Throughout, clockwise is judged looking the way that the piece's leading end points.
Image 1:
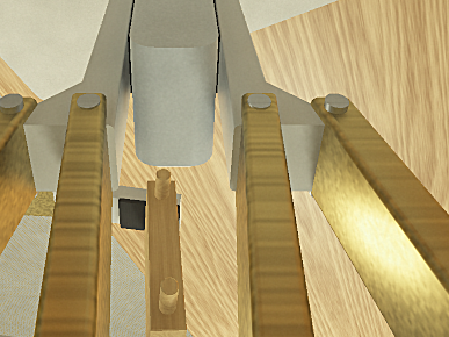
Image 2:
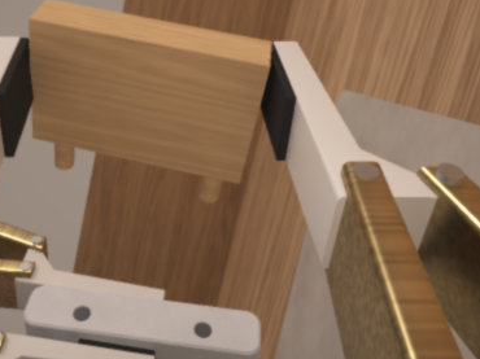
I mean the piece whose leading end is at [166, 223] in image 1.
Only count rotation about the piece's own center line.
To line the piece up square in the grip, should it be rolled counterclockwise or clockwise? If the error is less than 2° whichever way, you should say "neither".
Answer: Counterclockwise

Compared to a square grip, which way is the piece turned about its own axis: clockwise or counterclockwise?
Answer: Clockwise
